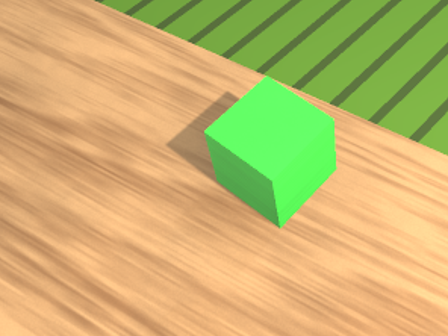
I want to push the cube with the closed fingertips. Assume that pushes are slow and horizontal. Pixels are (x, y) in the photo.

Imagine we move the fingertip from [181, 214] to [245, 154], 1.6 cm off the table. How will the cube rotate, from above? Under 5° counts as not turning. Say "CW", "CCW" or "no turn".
CW
